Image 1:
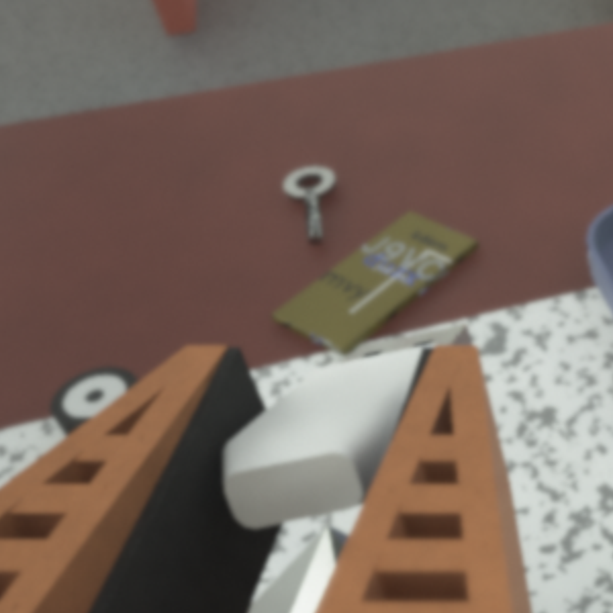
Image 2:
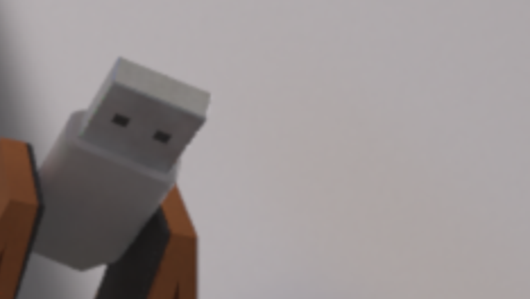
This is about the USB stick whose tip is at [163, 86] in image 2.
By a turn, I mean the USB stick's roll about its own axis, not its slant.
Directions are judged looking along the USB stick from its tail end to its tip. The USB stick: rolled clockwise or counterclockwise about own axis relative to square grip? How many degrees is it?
11° counterclockwise
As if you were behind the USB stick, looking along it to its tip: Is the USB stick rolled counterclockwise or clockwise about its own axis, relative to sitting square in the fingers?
counterclockwise
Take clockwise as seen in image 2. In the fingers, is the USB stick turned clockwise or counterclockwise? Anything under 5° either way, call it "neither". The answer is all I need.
clockwise
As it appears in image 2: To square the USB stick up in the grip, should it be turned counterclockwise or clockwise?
counterclockwise
